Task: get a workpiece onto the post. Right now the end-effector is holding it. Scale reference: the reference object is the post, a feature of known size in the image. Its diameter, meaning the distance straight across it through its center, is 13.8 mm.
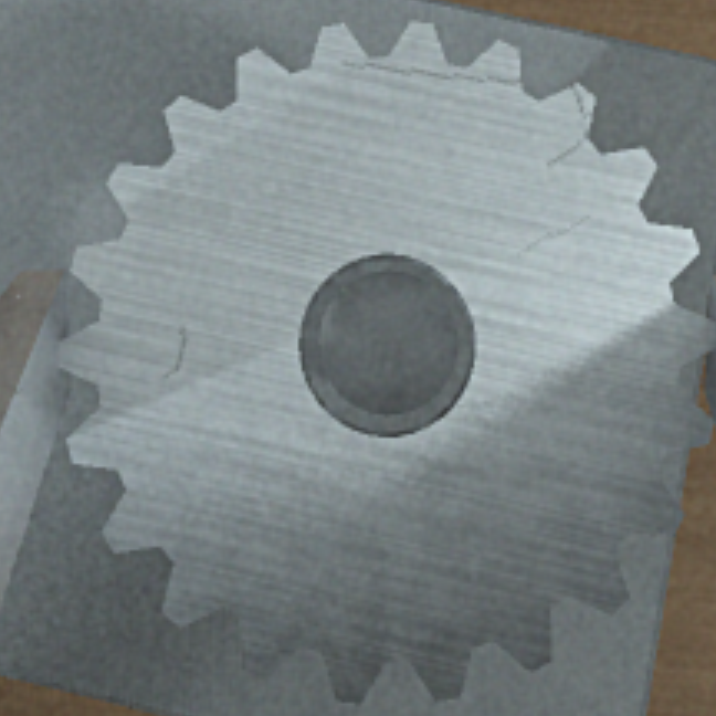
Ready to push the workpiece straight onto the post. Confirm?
Yes. It's lined up and straight, so guide it straight on.

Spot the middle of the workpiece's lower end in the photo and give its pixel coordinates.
(387, 344)

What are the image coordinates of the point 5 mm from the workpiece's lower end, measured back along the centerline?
(387, 344)

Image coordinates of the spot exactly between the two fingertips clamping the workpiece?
(387, 331)

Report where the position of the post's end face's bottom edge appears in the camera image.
(388, 415)

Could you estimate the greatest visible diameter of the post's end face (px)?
144

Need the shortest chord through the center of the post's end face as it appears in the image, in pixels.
138

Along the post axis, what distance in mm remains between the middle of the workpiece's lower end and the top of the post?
Unclear when looking along the axis: about 3 to 20 mm. A look from the side would settle it.

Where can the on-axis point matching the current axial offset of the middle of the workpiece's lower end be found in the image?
(388, 341)

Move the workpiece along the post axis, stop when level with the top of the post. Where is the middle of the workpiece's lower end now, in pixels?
(387, 345)

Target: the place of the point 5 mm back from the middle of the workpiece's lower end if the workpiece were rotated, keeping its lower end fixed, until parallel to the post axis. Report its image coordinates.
(387, 344)
